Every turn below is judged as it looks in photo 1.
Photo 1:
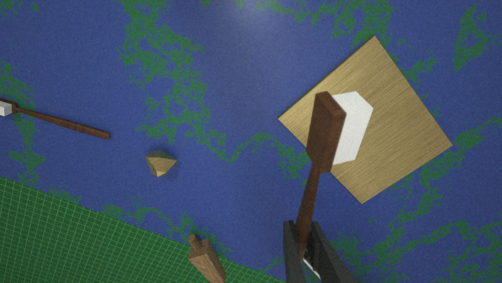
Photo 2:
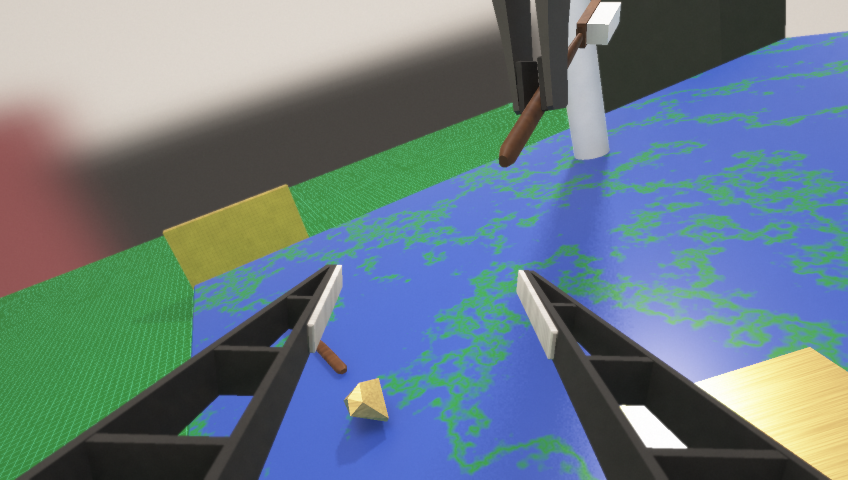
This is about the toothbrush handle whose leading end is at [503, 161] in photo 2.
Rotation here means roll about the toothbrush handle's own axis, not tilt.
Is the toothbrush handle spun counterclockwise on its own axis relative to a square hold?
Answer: yes
